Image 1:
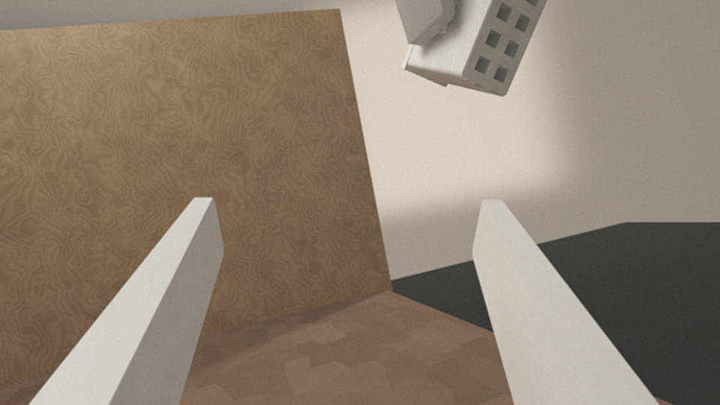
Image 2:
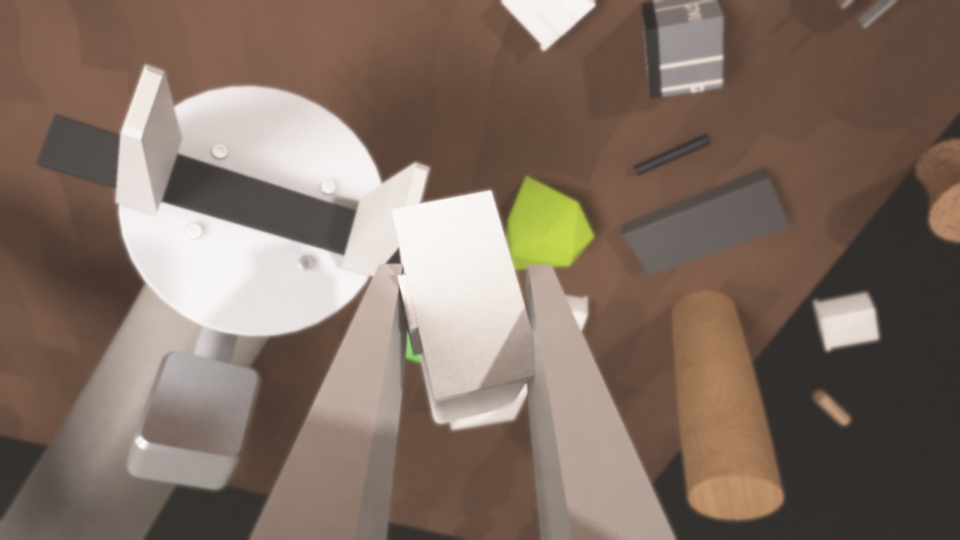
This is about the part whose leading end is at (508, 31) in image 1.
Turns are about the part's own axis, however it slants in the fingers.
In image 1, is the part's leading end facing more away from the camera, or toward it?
Toward
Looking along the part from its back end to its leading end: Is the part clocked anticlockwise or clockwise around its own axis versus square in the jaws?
Anticlockwise
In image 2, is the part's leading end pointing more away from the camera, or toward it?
Away
